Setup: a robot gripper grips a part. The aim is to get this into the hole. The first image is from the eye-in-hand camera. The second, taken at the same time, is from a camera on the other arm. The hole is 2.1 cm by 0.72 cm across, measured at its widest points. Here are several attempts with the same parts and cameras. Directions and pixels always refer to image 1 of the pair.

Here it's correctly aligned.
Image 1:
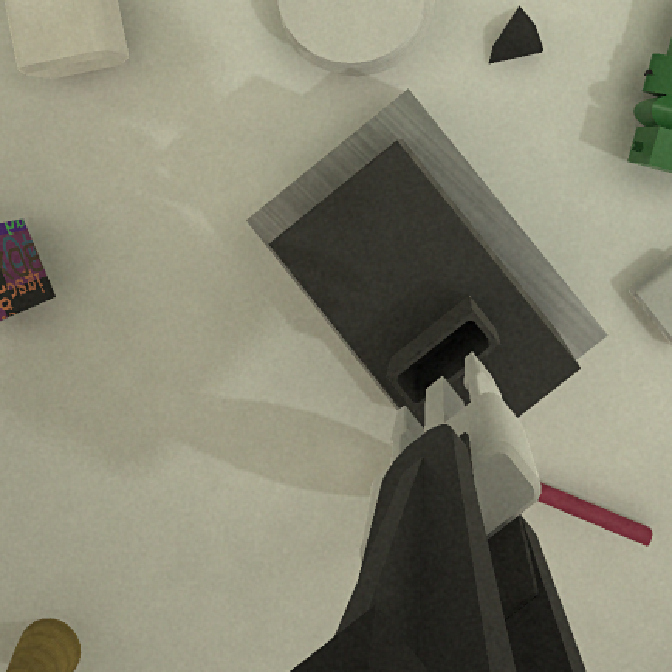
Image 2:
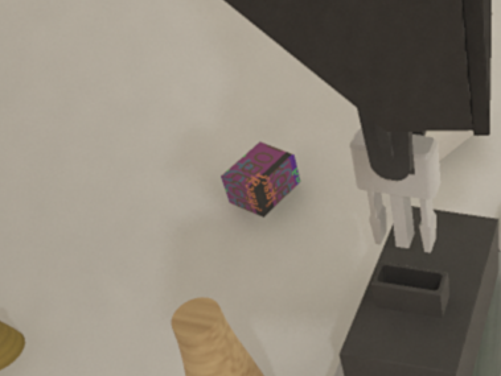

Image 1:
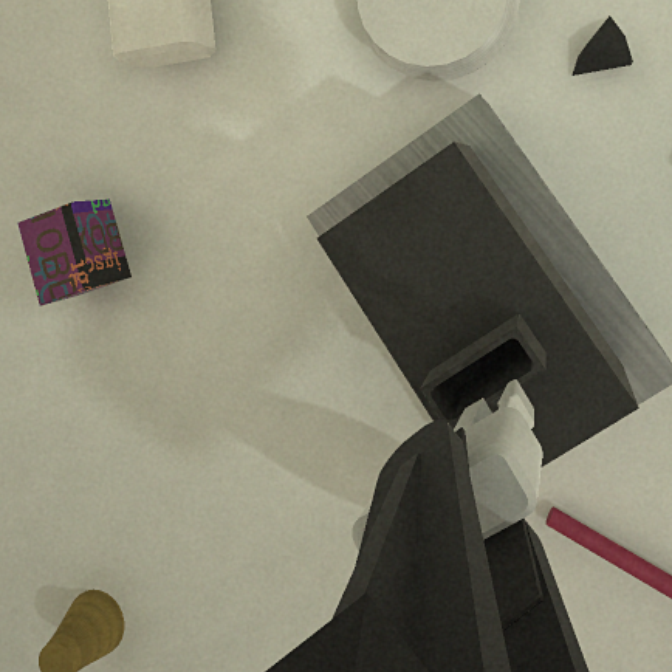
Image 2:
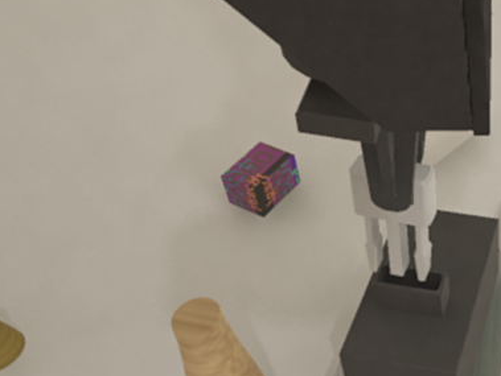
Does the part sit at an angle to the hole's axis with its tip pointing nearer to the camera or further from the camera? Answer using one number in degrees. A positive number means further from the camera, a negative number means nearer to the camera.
+2.7

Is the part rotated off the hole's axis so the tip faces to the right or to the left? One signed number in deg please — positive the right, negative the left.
+2.7

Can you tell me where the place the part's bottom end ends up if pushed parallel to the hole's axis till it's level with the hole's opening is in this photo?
[487, 400]

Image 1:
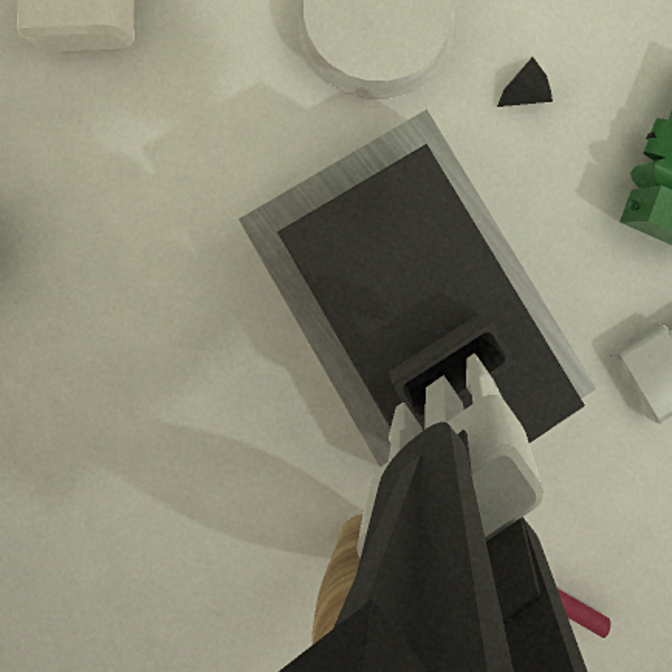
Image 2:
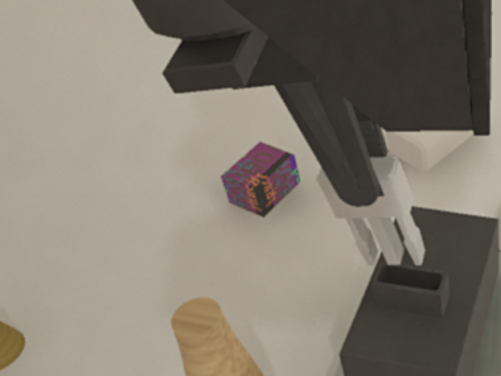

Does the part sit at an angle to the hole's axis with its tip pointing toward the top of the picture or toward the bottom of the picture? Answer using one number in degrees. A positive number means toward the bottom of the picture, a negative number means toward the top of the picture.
-8.2

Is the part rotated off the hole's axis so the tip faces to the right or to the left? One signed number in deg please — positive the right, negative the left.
+6.6

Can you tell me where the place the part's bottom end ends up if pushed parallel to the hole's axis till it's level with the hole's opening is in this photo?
[438, 383]
